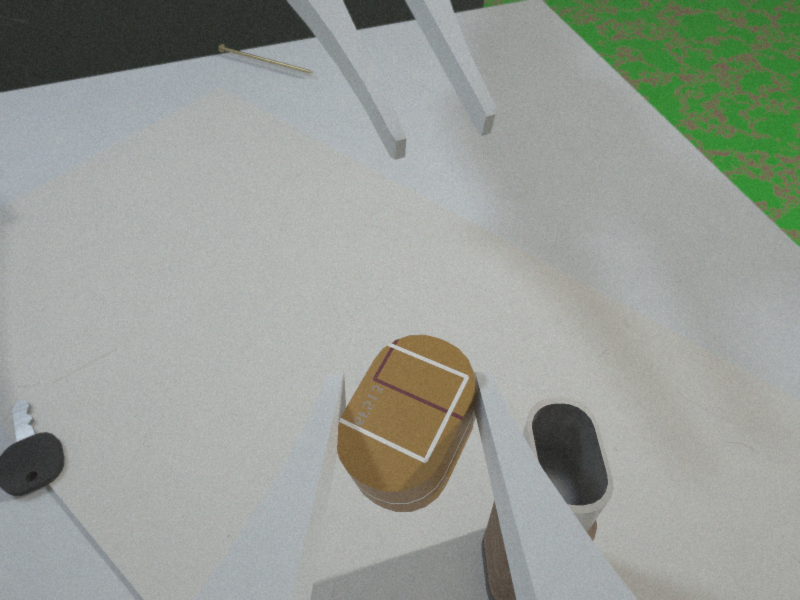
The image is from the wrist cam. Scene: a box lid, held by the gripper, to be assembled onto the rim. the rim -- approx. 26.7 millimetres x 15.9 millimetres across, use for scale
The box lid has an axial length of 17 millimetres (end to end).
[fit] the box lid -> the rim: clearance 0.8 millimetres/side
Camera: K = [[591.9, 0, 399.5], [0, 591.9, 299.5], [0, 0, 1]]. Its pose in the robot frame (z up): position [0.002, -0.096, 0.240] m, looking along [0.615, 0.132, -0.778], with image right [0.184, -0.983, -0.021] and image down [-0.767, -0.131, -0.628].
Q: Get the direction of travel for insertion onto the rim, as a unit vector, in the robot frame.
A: [0.00, 0.00, -1.00]

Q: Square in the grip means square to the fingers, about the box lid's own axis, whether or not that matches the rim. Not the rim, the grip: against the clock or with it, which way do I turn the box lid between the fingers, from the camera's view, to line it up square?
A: against

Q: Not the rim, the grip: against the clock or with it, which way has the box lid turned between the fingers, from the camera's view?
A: with

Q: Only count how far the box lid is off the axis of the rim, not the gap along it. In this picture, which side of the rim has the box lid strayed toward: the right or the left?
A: It has strayed toward the left.

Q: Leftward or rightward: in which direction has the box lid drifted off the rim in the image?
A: Leftward

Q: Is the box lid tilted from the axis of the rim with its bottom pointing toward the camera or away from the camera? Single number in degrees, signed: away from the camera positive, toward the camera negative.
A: 8

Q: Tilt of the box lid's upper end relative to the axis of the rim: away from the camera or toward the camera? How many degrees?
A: toward, 8°

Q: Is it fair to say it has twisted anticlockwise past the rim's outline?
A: No

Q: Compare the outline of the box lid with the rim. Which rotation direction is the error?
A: Clockwise

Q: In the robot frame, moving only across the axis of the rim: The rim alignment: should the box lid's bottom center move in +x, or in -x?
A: +x

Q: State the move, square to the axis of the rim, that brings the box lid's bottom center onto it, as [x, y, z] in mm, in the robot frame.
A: [4.5, -33.2, 0.0]

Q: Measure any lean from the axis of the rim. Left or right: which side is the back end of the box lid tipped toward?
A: Left

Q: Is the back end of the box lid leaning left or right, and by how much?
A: Left, 3°

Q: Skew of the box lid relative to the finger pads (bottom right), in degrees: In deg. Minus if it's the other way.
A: 6

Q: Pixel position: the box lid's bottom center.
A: (414, 436)

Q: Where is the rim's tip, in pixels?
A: (568, 451)

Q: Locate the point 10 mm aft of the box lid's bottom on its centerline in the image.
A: (409, 419)

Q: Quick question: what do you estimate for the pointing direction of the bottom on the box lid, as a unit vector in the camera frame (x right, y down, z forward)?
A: [0.12, 0.52, 0.84]

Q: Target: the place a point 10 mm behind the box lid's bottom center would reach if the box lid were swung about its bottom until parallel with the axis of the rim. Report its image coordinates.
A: (414, 414)

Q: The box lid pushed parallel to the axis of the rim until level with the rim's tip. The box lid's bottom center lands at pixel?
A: (414, 445)
